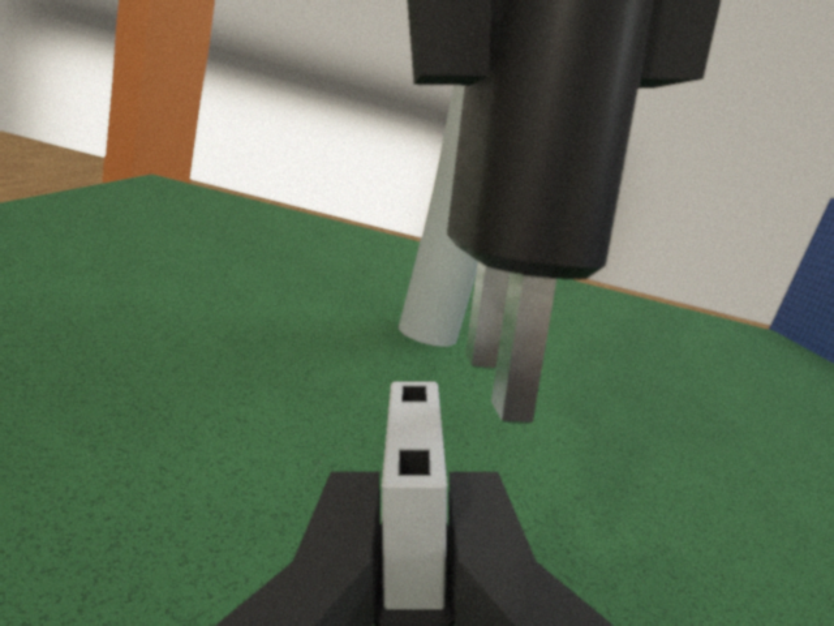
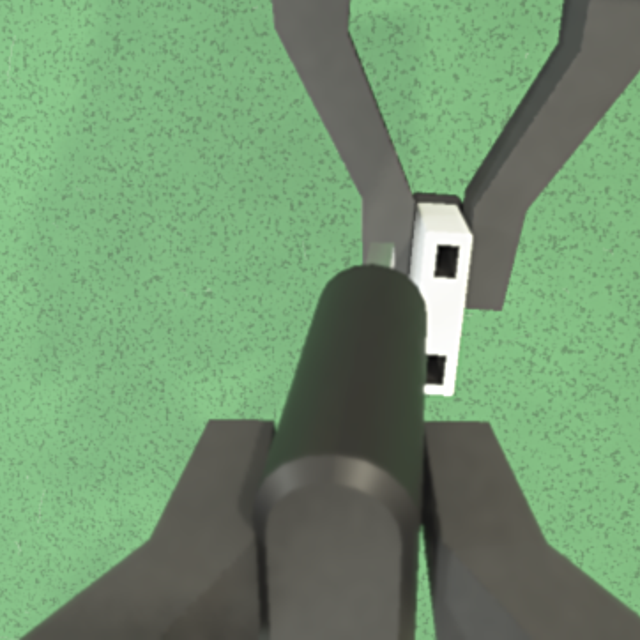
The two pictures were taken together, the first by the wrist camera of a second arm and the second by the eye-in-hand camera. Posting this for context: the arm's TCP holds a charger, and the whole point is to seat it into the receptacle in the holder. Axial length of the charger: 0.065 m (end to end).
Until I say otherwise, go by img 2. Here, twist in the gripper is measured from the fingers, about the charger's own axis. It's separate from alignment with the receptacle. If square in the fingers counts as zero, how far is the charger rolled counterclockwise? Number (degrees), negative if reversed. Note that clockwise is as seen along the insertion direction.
0.2
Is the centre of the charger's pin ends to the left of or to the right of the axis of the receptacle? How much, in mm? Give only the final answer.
left, 10.4 mm
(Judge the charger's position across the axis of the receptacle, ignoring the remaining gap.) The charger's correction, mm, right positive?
10.4 mm
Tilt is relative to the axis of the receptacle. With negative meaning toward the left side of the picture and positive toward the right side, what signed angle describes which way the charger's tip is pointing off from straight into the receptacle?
+7.6°
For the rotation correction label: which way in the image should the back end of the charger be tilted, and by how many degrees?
Right, 7.6°
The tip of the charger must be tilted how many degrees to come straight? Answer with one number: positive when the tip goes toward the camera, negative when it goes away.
-3.4°
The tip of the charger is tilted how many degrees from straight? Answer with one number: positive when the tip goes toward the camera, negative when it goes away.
+3.4°
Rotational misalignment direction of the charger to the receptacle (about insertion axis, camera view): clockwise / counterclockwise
counterclockwise
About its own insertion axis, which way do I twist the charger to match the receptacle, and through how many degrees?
Clockwise, through 3.7 degrees.
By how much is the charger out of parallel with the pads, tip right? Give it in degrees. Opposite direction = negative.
6.2
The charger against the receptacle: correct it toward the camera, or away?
away
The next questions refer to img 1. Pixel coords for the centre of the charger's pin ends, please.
(493, 386)
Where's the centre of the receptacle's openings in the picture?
(414, 423)
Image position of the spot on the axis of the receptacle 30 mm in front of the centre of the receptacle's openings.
(414, 233)
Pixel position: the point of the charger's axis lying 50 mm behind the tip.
(546, 21)
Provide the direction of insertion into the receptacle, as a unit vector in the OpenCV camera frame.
[0.00, 0.96, 0.30]
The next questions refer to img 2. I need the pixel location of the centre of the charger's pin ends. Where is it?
(381, 315)
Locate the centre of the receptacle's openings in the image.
(440, 316)
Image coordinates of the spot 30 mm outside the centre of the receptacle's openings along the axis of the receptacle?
(463, 398)
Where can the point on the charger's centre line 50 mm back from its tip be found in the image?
(349, 521)
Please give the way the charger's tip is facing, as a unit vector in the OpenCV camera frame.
[0.11, -0.36, 0.93]
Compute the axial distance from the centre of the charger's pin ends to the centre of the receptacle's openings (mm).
7.8 mm
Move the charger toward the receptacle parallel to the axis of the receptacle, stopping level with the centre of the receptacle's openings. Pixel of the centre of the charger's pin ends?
(379, 298)
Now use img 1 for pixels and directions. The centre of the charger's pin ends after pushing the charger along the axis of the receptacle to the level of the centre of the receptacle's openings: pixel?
(491, 433)
